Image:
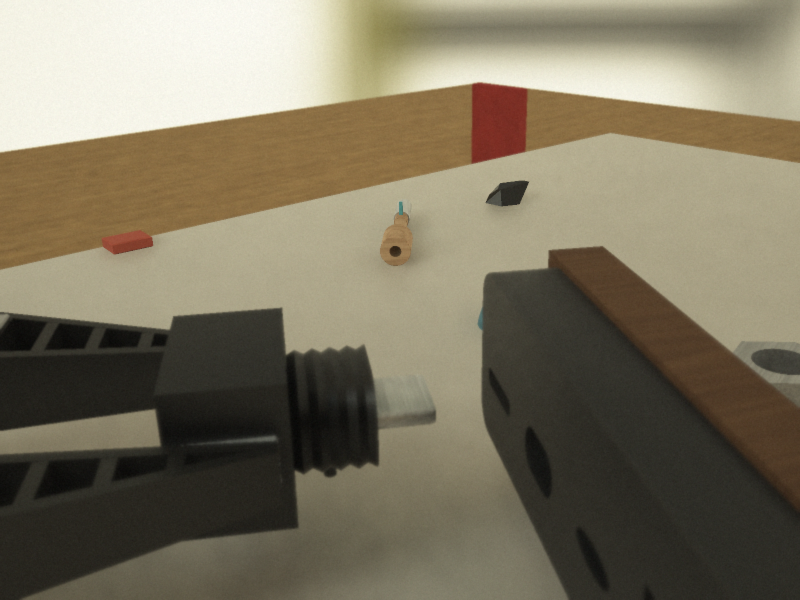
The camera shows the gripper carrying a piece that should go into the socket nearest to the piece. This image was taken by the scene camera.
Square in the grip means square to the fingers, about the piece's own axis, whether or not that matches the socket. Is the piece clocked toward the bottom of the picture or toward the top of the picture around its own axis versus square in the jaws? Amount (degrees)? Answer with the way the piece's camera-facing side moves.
0°
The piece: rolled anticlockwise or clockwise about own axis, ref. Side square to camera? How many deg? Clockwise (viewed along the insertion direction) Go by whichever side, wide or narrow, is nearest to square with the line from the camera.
29° clockwise
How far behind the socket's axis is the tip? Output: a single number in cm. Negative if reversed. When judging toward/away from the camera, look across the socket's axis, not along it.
-0.01
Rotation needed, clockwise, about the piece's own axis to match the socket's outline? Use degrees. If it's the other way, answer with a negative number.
0
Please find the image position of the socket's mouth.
(499, 391)
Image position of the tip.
(428, 397)
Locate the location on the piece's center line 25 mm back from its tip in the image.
(332, 407)
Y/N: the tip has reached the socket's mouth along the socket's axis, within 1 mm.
no
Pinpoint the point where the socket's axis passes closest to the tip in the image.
(428, 398)
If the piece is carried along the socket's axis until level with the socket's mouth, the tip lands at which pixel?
(499, 391)
